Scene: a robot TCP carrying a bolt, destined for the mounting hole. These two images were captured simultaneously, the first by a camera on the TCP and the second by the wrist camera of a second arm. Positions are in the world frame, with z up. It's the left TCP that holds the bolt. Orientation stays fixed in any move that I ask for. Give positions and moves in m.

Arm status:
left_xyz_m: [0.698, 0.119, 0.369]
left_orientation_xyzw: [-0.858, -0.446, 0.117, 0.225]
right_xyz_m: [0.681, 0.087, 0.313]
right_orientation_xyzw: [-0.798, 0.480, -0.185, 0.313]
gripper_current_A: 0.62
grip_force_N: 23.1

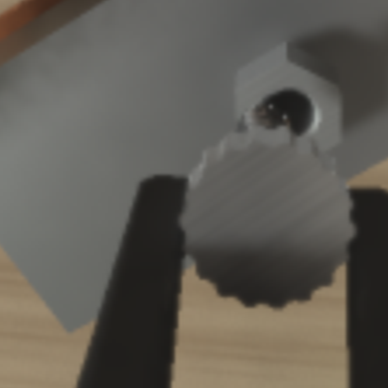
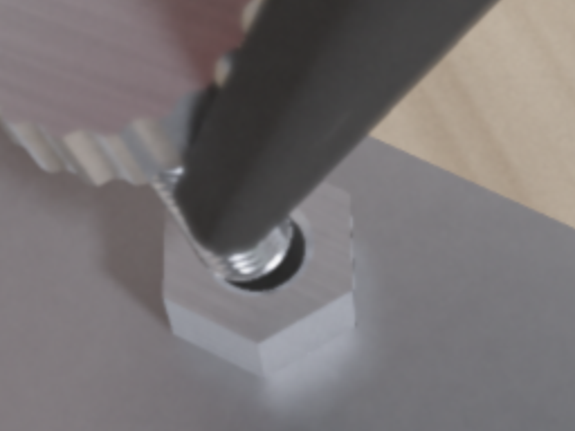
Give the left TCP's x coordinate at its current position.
0.698 m

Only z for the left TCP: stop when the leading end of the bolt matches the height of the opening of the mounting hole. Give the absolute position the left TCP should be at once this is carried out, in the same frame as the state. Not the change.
[0.698, 0.119, 0.359]
